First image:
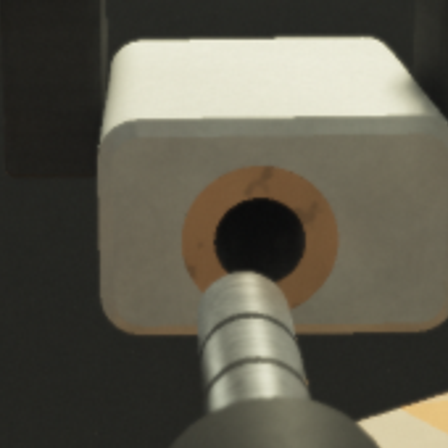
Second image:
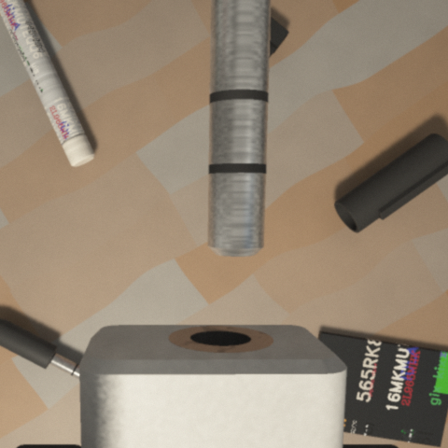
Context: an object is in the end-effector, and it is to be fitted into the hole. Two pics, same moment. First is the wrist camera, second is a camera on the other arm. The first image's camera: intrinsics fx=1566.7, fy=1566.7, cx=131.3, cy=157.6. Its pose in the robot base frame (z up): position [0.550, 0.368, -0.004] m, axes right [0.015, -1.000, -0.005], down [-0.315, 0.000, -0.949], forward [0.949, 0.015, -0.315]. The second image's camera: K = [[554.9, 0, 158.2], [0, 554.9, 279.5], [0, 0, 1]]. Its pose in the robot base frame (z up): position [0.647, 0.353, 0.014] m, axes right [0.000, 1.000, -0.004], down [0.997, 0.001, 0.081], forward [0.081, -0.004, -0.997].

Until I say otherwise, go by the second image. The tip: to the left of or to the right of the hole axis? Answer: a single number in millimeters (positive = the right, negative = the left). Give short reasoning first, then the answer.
Tip at [235, 254], hole at [220, 338]
Gap along the axis ≈ 9.3 mm
Pushed straight in, it lands at [233, 333]
Its miss has a component of 13.1 px to the right
Scale that way ≈ 8.81 px/mm
Offset = 13.1 / 8.81 = 1.5 mm
=> 1.5
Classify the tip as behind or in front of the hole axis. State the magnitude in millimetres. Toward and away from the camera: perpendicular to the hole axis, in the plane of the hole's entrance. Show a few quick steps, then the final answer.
The second image: tip at [235, 254], hole at [220, 338]
The first image: tip at [242, 311], hole at [259, 241]
Let g be the gap along the axis, d the offset away from the second image's camera, and s the offset to the right in the second image
s ≈ 1.5 mm
In the second image it looks 9.5 mm out along the axis: 0.97 g + 0.25 d = 9.5
In the first image it looks 4.5 mm out along the axis: 0.3 g + 0.9 d - 0.32 s = 4.5
Solving: g = 9.2 mm, d = 2.5 mm
=> behind, 2.5 mm
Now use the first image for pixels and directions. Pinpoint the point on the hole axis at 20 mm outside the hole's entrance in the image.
[280, 337]
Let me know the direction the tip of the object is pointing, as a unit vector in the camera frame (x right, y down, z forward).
[0.01, -0.25, 0.97]
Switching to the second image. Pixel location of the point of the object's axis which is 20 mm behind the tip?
[239, 70]
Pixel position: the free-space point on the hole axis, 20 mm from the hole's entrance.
[223, 156]
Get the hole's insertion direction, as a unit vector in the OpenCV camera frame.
[0.00, 0.99, 0.15]
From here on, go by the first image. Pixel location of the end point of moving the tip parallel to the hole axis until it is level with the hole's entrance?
[235, 269]
